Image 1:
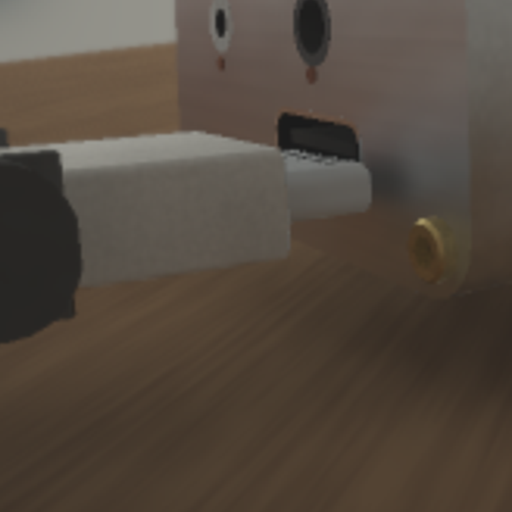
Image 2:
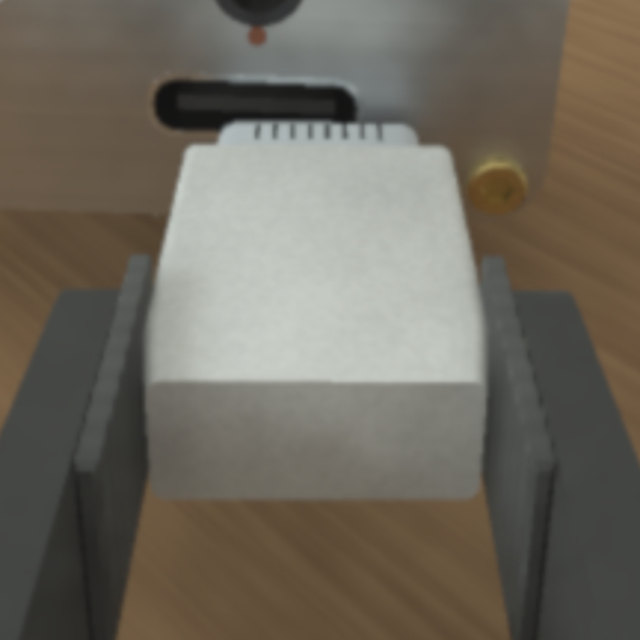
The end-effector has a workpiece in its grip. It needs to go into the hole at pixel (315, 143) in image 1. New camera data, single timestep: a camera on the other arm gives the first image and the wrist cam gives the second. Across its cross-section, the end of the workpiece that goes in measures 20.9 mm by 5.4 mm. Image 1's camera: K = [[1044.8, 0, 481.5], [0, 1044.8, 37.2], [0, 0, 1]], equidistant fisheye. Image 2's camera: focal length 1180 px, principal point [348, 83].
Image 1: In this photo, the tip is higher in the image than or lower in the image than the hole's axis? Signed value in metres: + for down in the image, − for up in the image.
0.004
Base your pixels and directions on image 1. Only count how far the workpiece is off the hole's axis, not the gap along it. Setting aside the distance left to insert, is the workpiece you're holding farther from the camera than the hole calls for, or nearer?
Nearer
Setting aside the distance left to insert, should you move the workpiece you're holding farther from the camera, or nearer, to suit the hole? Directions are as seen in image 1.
Farther
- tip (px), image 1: [327, 178]
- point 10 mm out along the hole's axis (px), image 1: [238, 151]
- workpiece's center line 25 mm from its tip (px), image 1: [115, 204]
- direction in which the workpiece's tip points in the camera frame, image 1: [0.81, -0.05, 0.59]
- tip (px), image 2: [318, 145]
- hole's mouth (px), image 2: [255, 107]
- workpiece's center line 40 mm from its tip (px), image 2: [316, 387]
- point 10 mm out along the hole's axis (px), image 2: [250, 150]
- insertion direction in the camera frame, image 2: [-0.02, -0.40, 0.92]
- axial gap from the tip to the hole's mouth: 0.002 m
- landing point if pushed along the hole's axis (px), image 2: [318, 136]
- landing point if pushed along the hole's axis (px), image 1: [343, 176]
